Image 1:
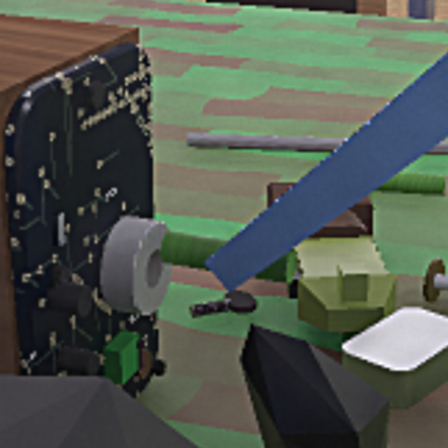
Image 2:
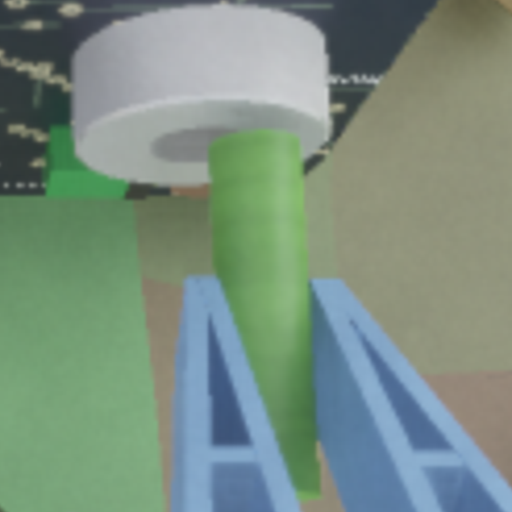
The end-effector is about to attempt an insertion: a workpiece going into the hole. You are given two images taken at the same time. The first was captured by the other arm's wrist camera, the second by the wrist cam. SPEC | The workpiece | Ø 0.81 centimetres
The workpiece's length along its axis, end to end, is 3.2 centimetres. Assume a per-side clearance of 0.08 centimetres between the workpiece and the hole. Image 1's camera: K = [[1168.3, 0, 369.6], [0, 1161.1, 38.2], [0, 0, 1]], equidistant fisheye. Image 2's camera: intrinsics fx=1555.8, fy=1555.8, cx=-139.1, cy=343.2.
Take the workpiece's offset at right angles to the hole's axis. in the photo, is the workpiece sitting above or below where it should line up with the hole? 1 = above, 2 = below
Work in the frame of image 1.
1
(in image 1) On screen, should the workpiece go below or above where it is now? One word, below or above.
below
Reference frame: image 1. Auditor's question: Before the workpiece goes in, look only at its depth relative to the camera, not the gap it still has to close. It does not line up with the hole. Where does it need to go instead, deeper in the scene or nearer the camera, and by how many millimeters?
Nearer the camera, 2 mm
